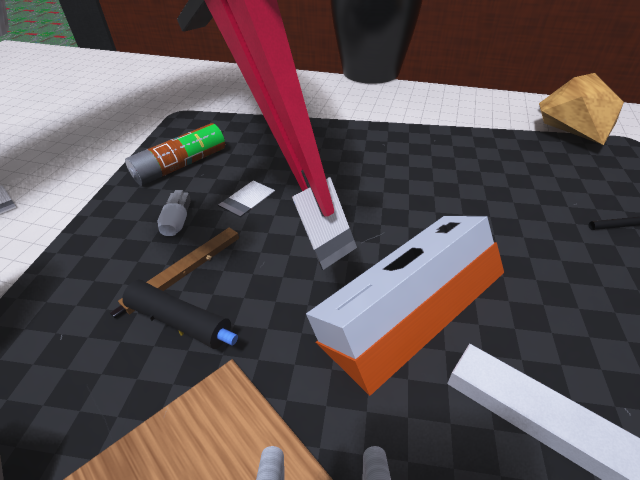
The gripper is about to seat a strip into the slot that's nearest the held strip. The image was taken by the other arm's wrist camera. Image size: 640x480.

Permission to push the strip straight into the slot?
Yes. It's lined up and straight, so slide it straight in.

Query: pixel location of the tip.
(339, 258)

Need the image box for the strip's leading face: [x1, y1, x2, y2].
[321, 247, 357, 269]

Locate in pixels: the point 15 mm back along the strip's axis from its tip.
(327, 228)

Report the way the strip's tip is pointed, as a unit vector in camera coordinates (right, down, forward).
[0.36, 0.88, 0.32]

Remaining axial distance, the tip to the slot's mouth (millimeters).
20.2 mm

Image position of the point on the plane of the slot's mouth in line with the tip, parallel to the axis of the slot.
(354, 296)

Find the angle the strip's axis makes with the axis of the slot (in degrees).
0

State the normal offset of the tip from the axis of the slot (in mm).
0.0
